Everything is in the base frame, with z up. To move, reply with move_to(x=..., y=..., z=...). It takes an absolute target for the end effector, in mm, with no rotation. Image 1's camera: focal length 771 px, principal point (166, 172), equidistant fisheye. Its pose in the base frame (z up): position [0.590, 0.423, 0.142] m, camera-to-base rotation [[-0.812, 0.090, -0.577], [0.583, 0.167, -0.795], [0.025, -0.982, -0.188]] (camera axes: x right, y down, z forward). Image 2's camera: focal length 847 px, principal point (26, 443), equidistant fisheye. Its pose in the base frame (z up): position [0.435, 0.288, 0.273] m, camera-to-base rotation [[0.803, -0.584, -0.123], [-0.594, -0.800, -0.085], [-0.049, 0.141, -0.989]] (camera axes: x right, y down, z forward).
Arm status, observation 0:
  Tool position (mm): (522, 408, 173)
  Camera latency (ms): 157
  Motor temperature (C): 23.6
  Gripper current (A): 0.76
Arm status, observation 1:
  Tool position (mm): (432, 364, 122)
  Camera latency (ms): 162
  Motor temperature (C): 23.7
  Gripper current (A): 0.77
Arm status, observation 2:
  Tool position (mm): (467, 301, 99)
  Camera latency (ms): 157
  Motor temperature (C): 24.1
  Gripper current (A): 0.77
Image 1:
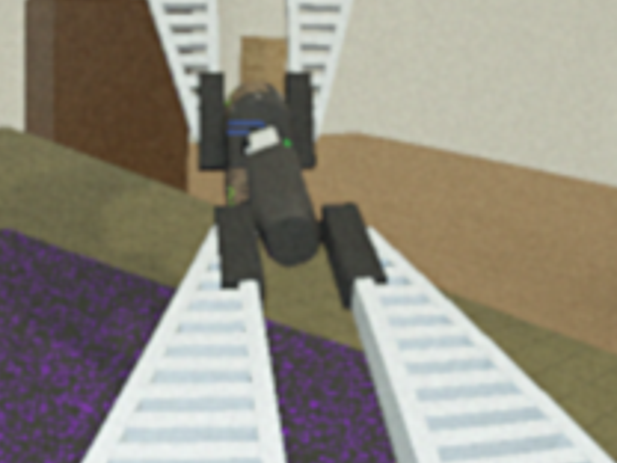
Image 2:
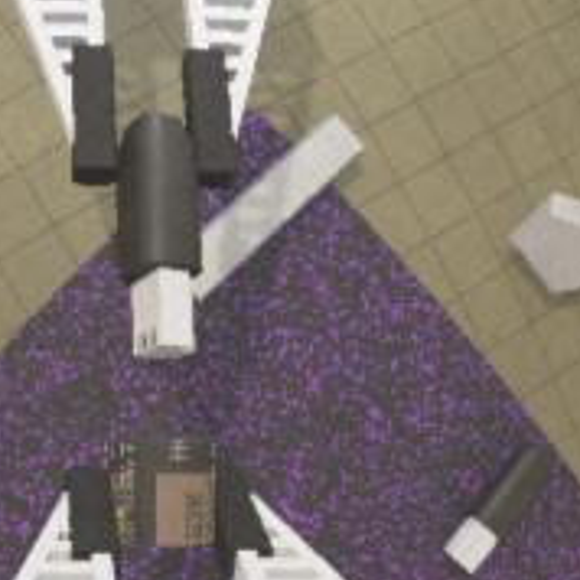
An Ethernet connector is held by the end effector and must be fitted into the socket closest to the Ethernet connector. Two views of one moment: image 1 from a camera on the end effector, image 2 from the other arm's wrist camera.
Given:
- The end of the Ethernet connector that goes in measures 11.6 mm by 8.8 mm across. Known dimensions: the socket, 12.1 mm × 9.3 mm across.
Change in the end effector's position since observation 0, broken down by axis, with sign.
(-55, -107, -74)
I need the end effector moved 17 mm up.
move_to(x=467, y=301, z=116)
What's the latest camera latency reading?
157 ms
